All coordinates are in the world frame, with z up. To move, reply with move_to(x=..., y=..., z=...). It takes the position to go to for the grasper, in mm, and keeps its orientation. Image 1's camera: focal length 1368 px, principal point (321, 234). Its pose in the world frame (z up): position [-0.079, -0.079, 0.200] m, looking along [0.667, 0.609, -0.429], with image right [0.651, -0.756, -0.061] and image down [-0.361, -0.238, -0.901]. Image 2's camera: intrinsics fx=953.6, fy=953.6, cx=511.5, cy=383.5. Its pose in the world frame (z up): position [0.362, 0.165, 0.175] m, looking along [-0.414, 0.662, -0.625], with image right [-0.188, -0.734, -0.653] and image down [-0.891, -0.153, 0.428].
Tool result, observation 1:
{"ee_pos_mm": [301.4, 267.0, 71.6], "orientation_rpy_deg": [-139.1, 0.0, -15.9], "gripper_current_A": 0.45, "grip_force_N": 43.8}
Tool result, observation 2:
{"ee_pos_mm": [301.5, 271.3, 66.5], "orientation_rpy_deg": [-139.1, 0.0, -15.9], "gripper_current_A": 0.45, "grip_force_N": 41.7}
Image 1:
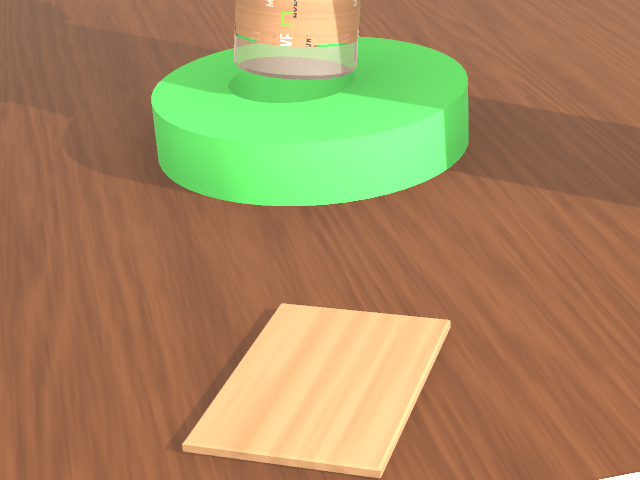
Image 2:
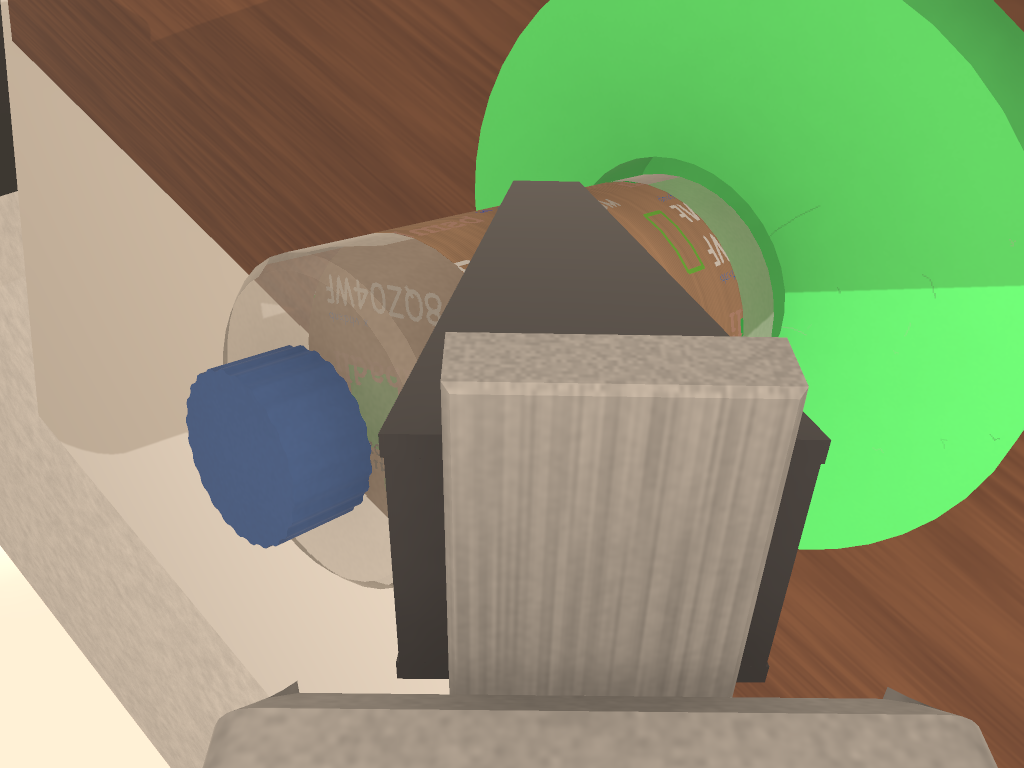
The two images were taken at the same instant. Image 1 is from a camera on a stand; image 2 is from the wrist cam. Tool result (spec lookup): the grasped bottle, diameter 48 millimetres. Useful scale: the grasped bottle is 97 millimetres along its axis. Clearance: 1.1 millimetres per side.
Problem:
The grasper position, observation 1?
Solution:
[301.4, 267.0, 71.6]
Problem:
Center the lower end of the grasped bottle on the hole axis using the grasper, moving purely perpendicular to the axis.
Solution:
move_to(x=302.4, y=274.5, z=66.5)
